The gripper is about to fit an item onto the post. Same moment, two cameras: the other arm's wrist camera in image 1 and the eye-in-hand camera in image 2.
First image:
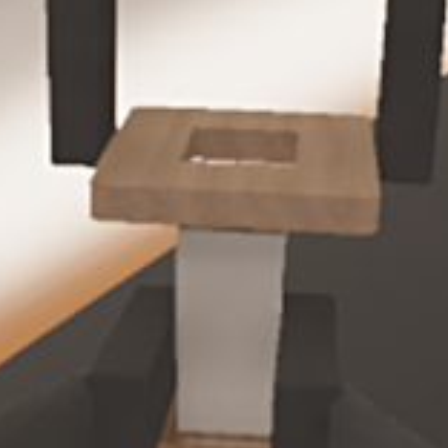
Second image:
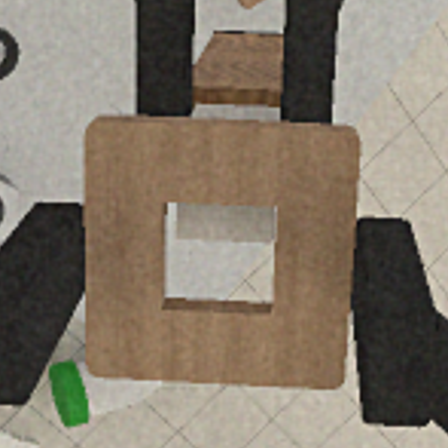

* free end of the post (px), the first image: (234, 213)
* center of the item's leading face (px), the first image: (241, 179)
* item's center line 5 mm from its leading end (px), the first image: (242, 149)
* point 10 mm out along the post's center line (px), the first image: (236, 150)
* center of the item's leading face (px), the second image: (220, 248)
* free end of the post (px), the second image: (225, 193)
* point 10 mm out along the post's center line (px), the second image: (221, 210)
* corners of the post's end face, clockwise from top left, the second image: (177, 142), (277, 147), (273, 243), (175, 238)
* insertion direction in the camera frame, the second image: [0.02, -0.37, 0.93]
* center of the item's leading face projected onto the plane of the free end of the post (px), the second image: (221, 243)
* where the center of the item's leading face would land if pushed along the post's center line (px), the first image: (240, 194)
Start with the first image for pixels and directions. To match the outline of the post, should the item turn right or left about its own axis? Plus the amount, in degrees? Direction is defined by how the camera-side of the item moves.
0°
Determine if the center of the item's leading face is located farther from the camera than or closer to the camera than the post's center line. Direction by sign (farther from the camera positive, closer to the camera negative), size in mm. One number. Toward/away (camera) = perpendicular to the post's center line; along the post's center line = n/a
8.1
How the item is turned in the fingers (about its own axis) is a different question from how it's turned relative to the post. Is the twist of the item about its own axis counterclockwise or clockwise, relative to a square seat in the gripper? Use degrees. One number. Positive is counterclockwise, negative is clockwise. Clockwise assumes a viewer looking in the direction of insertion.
0
